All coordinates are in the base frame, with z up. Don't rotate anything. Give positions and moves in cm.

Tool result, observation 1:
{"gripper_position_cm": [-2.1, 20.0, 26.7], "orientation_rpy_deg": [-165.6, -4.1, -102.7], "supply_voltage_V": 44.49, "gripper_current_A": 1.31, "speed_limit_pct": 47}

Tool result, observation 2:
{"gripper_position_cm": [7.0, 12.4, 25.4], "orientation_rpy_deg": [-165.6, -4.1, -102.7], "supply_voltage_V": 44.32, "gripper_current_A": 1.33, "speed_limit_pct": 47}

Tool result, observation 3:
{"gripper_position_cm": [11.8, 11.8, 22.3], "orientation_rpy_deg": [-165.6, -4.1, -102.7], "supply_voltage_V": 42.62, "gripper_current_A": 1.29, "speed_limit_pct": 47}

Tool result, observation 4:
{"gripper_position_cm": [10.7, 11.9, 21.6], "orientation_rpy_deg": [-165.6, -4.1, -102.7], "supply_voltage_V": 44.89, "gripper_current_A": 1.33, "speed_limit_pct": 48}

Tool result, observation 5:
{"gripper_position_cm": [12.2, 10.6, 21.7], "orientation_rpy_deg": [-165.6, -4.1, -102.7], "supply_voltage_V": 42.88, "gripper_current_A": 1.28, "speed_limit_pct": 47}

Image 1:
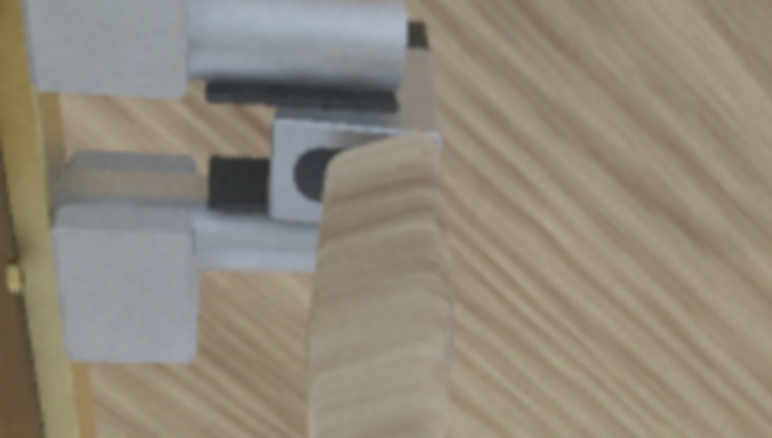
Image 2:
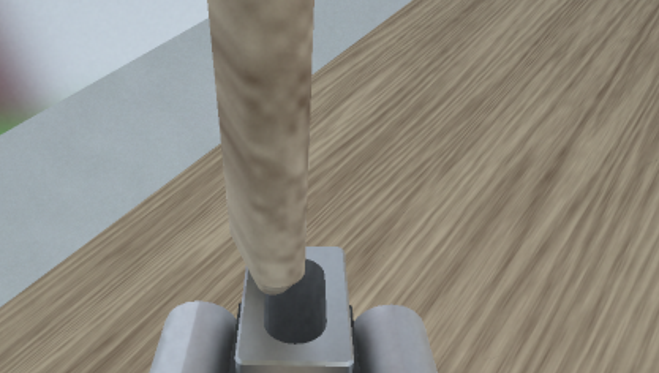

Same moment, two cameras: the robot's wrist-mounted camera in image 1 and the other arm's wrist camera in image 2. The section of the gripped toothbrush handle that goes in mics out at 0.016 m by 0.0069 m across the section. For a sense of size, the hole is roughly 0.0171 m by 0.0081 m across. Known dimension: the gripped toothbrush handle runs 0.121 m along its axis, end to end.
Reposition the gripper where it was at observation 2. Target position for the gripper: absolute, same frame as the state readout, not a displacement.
[7.0, 12.4, 25.4]
